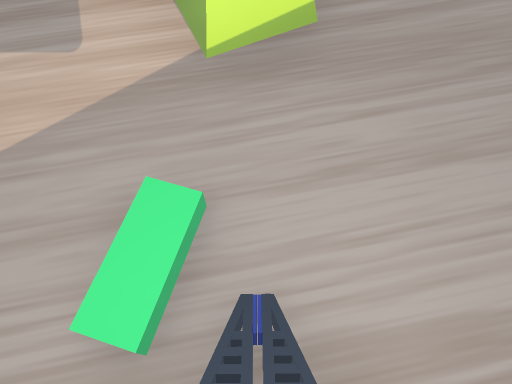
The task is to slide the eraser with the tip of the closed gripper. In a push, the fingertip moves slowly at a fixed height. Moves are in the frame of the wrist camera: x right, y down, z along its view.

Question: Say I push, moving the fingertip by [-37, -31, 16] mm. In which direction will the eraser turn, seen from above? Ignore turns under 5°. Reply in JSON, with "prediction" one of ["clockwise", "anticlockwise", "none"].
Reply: {"prediction": "anticlockwise"}
